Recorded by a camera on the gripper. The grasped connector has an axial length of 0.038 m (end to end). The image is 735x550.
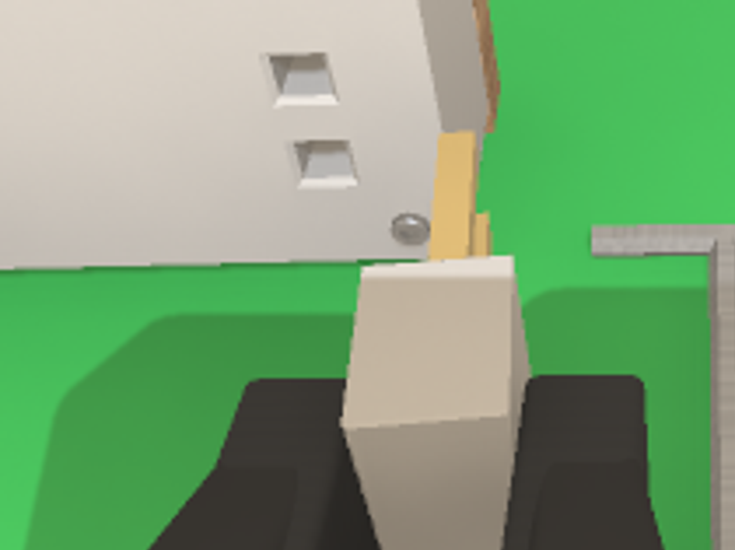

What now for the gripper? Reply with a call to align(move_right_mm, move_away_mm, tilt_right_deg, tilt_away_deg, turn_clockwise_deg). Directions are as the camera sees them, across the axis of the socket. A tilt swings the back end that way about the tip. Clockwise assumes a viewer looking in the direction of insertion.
align(-17.0, 0.3, -4, 1, 0)

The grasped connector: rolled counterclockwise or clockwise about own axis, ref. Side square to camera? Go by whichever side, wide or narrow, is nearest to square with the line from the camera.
Counterclockwise
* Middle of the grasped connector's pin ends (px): (466,186)
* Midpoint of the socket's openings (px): (311,123)
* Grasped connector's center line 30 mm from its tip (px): (451,425)

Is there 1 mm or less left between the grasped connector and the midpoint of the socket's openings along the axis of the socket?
No
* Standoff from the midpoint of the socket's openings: 4.9 mm
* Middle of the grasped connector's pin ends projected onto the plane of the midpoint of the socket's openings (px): (471,154)
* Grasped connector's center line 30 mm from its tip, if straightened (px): (427,425)
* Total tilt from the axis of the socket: 4°
